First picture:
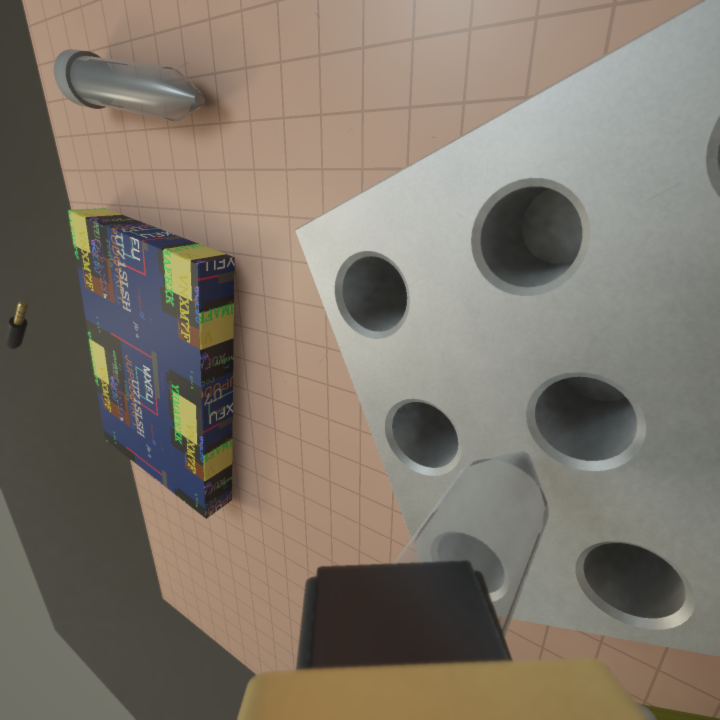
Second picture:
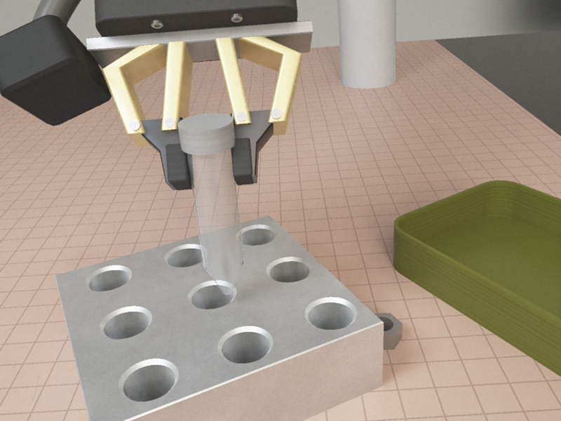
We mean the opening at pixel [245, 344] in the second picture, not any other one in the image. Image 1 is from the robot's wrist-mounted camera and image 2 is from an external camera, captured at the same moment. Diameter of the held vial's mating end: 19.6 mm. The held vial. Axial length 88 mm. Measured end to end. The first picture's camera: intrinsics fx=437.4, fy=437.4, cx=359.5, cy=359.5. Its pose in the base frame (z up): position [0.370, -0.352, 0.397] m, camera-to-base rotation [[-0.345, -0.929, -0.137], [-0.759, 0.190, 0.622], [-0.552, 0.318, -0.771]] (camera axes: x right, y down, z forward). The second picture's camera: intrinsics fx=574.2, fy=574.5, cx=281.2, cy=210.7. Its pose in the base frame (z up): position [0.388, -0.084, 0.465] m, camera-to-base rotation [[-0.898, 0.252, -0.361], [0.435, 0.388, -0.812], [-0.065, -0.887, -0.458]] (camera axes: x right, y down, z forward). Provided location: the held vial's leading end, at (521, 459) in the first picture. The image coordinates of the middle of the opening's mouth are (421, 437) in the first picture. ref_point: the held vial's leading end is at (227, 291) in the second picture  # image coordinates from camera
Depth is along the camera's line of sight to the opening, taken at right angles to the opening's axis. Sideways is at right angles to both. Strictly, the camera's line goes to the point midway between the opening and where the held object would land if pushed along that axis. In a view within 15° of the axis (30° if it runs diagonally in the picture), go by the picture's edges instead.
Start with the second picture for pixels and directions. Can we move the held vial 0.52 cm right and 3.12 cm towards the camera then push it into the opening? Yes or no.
Yes. It's already straight, so go ahead.
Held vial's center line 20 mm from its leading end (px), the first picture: (495, 507)
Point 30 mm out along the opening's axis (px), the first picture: (367, 493)
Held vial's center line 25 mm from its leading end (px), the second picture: (222, 248)
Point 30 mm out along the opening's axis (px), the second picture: (238, 289)
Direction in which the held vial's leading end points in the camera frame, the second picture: [0.07, 0.89, 0.46]
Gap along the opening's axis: 0.81 cm
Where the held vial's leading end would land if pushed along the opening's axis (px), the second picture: (229, 305)
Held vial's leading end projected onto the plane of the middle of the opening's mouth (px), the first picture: (530, 443)
